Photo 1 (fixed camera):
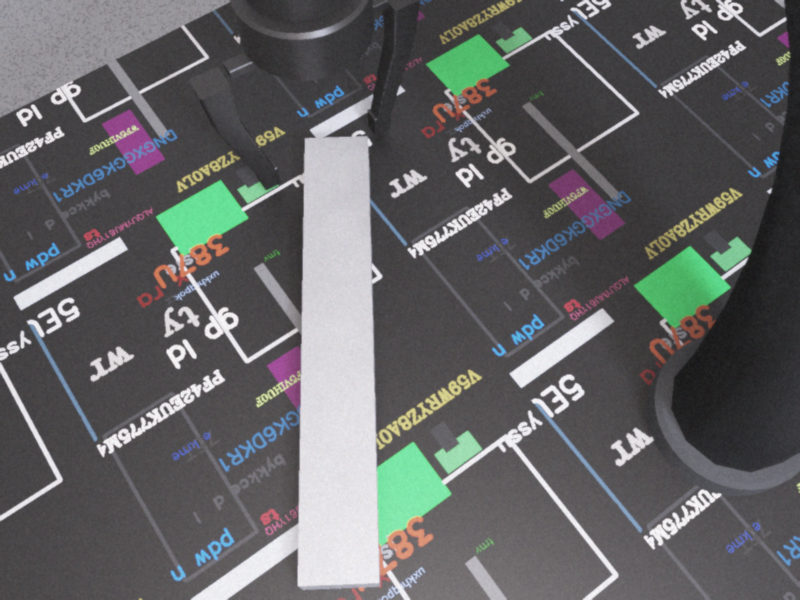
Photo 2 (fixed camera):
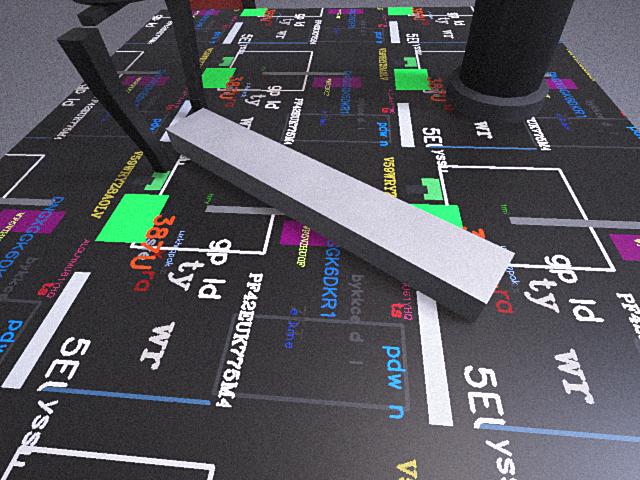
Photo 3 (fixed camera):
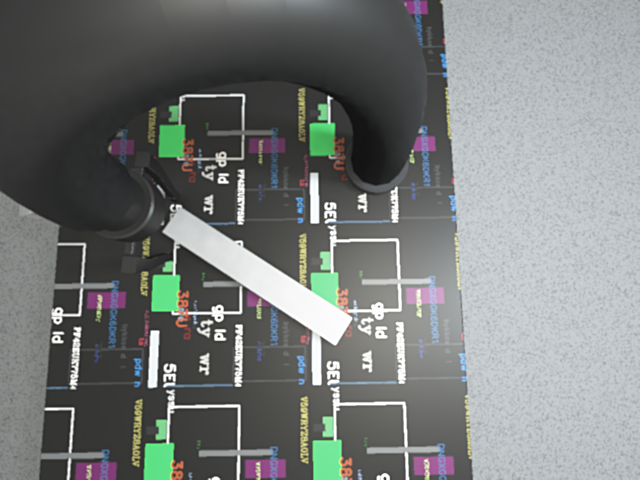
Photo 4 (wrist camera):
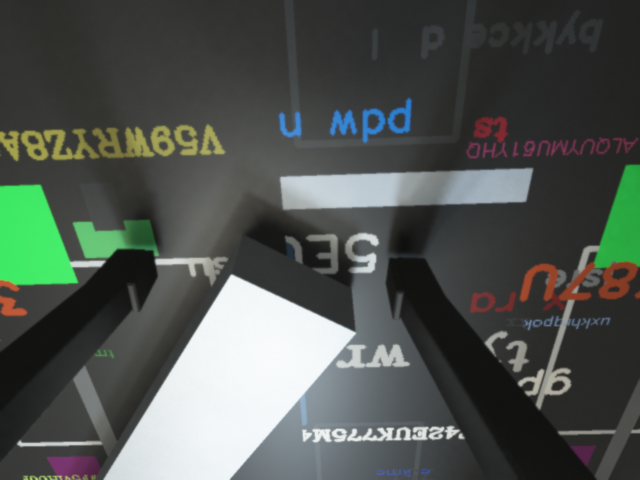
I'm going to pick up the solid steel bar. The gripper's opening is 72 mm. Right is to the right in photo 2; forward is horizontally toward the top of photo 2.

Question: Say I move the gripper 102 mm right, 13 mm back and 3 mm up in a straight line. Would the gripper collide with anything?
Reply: Yes.
